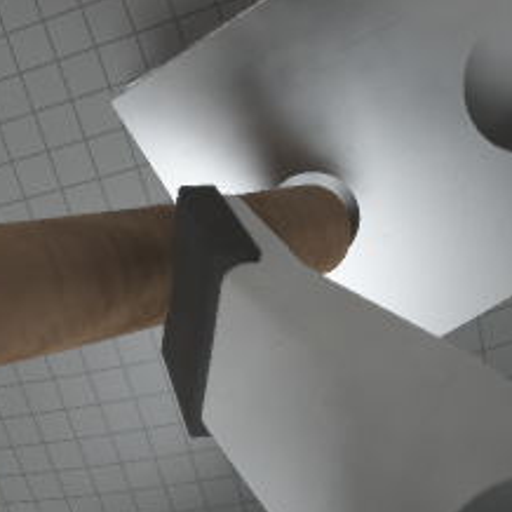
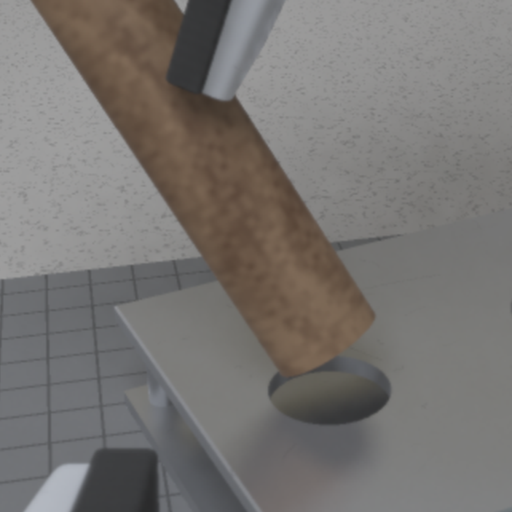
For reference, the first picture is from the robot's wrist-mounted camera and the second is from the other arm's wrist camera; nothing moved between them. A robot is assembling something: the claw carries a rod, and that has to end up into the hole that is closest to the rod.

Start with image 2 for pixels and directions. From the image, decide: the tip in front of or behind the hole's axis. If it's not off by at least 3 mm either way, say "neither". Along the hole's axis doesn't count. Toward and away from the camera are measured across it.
neither
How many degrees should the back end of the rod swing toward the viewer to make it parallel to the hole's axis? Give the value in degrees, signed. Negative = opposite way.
14
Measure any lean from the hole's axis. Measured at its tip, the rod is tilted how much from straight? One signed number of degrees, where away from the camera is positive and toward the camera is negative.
-14°
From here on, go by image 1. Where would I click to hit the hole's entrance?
(311, 220)
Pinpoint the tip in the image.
(311, 230)
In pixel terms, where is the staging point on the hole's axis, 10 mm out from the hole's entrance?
(312, 238)
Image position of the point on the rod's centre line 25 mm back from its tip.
(227, 249)
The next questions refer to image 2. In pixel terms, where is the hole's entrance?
(329, 388)
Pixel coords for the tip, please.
(327, 343)
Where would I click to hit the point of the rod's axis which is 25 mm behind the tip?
(234, 200)
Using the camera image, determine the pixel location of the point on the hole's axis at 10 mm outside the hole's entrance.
(328, 331)
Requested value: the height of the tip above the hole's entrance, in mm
7.6 mm
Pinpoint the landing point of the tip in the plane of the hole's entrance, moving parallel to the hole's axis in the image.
(328, 386)
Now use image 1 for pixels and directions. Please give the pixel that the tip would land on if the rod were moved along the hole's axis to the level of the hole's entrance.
(310, 216)
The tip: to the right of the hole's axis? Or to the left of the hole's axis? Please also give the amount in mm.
Left, 0.2 mm
